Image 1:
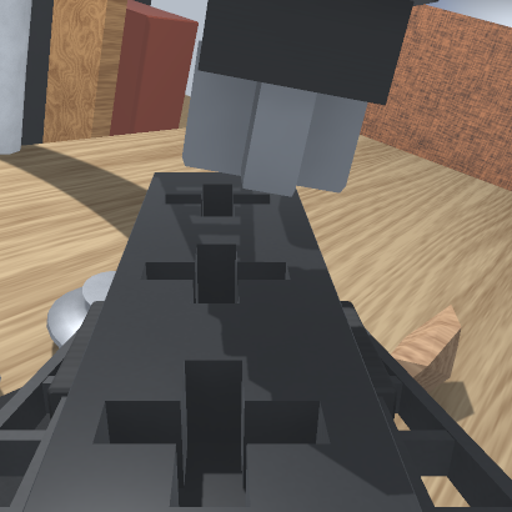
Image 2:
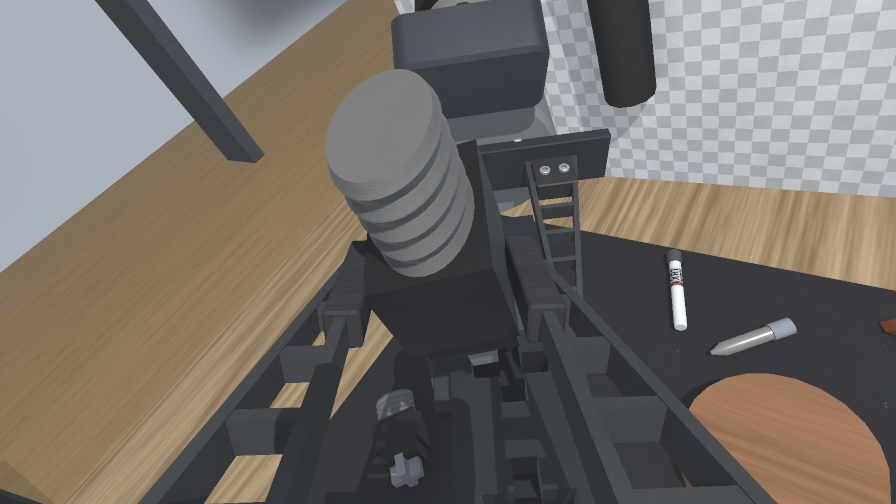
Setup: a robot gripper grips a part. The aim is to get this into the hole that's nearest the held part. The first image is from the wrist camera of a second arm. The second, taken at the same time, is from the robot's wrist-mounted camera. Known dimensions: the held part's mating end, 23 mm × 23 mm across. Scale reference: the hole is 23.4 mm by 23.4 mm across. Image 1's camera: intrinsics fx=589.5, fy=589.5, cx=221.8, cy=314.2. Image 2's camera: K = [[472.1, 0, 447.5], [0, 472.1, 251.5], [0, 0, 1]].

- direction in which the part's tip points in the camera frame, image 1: [-0.17, 0.90, 0.41]
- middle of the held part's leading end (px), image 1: [261, 175]
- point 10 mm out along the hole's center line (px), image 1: [215, 210]
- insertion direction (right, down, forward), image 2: [0.13, 0.68, 0.72]
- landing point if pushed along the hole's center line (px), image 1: [258, 278]

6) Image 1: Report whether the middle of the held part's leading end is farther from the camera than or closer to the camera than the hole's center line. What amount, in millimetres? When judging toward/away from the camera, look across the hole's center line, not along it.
2.8 mm closer
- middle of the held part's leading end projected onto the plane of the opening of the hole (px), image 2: [487, 357]
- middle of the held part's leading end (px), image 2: [483, 327]
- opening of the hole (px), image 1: [215, 270]

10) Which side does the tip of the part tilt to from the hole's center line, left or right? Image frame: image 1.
left

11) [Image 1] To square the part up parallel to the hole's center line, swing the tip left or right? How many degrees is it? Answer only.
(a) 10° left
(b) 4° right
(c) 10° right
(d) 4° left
c
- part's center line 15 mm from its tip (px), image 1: [284, 63]
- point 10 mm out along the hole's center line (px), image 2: [509, 346]

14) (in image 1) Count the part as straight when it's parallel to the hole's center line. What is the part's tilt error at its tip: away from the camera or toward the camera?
The tip is off by 4° toward the camera.

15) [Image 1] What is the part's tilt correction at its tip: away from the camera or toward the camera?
The tip needs 4° away from the camera.
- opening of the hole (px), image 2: [511, 364]
